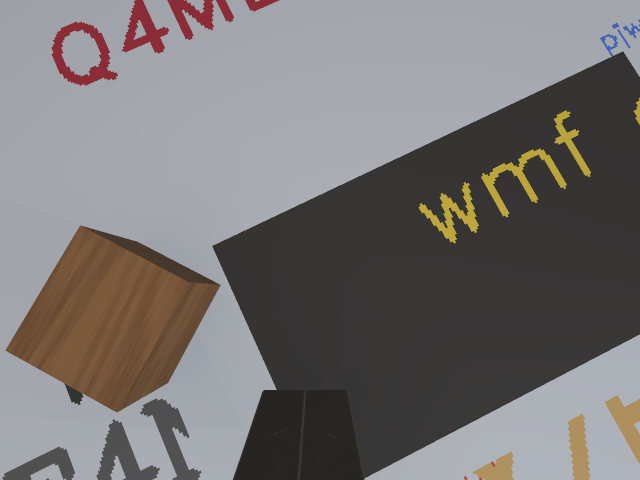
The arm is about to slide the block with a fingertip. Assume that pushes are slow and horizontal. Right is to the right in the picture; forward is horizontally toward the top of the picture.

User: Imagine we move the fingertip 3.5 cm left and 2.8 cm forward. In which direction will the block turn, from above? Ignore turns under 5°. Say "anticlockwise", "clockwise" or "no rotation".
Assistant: anticlockwise
